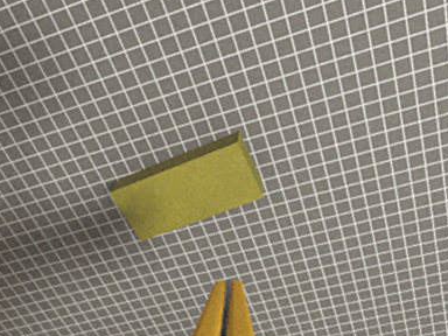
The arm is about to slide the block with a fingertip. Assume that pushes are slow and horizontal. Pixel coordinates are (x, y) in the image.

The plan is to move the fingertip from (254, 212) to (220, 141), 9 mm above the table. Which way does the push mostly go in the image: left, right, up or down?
up

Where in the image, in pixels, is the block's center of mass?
(188, 187)

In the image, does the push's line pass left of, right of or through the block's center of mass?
Right of it

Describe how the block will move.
It slides, and turns counterclockwise by about 45° (seen from above).
